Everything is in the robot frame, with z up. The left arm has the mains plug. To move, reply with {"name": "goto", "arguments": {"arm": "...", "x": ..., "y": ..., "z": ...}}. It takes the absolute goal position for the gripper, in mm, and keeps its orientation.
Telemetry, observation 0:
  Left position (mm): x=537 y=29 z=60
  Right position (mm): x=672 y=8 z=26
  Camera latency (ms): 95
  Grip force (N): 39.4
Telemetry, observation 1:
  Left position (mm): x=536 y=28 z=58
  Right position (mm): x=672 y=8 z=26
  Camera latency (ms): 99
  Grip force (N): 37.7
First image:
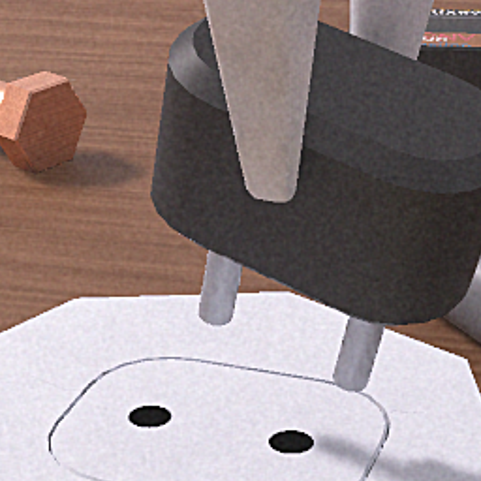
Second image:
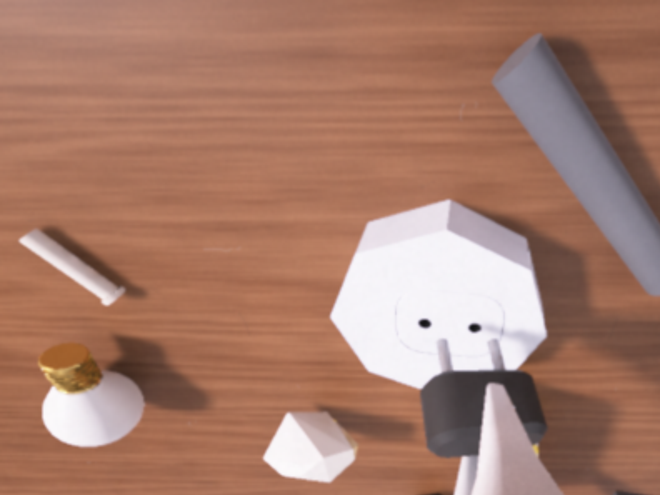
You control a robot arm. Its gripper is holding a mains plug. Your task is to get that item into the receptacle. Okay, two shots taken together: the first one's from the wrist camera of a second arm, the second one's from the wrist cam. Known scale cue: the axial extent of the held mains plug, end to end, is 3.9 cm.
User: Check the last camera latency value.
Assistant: 99 ms

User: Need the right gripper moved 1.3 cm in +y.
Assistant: {"name": "goto", "arguments": {"arm": "right", "x": 672, "y": 21, "z": 26}}

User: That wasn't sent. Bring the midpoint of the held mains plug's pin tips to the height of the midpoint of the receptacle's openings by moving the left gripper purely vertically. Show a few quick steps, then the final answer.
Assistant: Now at x=536 y=28 z=58
Move by x=0 y=0 z=-11
x: 536 + 0 = 536
y: 28 + 0 = 28
z: 58 - 11 = 47
Final answer: {"name": "goto", "arguments": {"arm": "left", "x": 536, "y": 28, "z": 47}}
